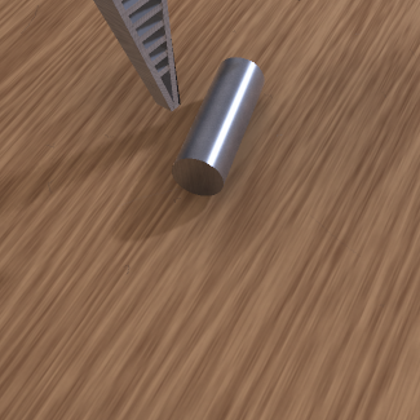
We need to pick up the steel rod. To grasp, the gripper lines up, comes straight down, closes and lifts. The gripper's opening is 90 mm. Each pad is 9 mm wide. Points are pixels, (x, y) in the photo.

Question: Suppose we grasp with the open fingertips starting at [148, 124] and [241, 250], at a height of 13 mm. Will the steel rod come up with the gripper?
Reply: No.
